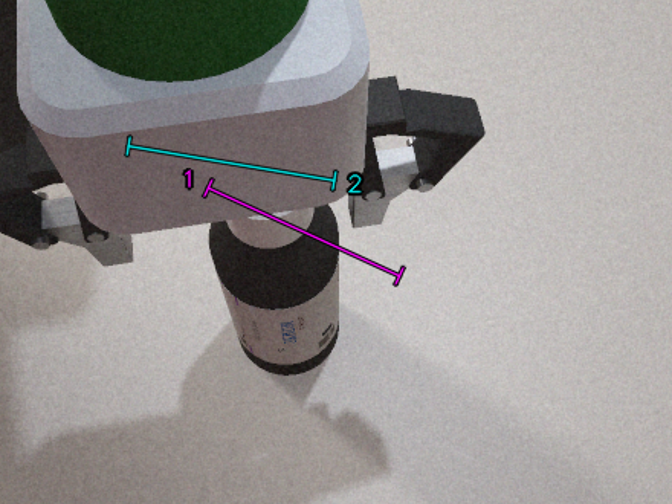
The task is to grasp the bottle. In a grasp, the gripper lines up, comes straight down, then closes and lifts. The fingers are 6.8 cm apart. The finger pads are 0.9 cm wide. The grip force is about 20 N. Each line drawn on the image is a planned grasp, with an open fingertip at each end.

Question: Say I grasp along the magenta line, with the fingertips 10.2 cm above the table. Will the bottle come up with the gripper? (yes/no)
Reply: yes
